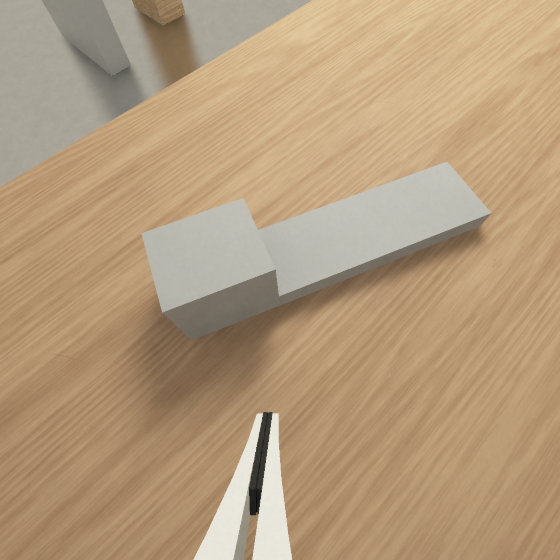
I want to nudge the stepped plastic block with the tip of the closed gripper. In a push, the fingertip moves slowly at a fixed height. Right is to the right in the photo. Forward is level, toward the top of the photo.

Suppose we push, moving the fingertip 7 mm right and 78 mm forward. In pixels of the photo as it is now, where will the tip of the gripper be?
(286, 235)

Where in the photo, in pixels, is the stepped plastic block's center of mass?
(287, 252)

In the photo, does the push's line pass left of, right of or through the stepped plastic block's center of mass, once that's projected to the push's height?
Through it

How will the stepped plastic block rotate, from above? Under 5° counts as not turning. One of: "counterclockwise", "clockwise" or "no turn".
no turn

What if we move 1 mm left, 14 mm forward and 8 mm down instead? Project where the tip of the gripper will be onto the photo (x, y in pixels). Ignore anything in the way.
(267, 383)

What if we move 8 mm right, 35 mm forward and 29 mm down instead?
(290, 345)

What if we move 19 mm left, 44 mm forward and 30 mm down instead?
(237, 327)

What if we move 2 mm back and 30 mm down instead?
(273, 428)
